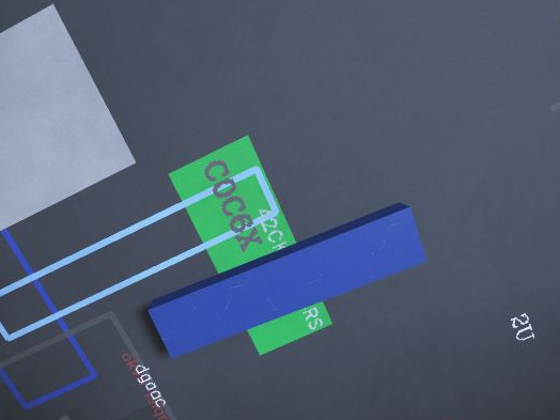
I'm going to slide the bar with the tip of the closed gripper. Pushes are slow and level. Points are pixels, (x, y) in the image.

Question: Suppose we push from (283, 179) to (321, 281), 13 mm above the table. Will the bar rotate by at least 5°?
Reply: Yes.
